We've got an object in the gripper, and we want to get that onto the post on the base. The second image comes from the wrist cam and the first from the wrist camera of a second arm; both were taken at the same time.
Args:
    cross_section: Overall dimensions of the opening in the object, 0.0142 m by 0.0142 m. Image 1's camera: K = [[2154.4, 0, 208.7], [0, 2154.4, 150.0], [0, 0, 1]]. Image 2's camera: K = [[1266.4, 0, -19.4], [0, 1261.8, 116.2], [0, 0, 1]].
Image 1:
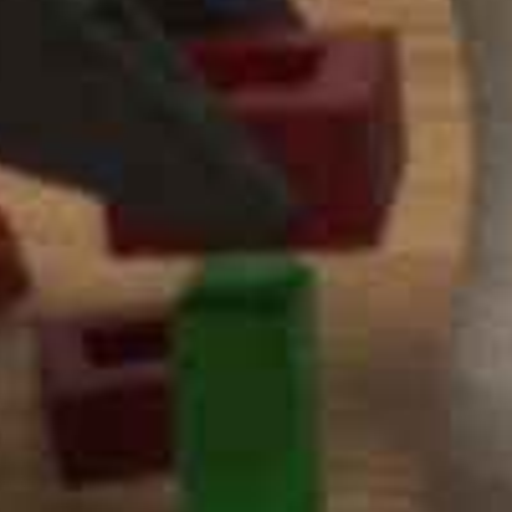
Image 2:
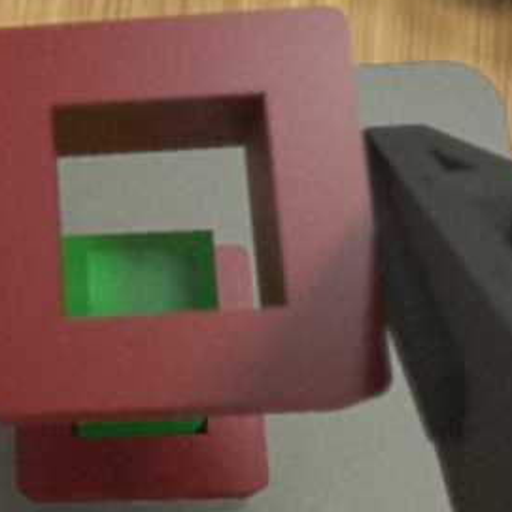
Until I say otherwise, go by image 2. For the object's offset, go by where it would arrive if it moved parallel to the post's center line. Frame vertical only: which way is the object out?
Toward the top
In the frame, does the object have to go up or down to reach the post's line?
It has to go down in the frame.
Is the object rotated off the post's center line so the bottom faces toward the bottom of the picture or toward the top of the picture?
up
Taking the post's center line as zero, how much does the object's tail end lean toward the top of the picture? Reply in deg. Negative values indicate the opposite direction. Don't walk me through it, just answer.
-3
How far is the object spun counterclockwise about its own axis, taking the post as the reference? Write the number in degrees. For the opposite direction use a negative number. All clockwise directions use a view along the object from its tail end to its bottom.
1
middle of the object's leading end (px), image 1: (264, 207)
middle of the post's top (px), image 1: (240, 270)
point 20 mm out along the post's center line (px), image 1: (229, 77)
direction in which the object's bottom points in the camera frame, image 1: [0.11, 0.94, 0.31]
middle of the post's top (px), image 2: (142, 301)
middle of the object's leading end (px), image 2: (157, 243)
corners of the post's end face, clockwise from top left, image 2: (86, 252), (191, 248), (199, 352), (91, 356)
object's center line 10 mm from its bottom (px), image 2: (162, 215)
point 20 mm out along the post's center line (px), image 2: (148, 240)
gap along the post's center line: 7.1 mm
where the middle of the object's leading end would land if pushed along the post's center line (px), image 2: (154, 265)
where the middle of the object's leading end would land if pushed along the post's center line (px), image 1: (267, 275)
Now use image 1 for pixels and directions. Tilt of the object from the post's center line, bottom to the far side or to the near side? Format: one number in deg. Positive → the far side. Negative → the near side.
0
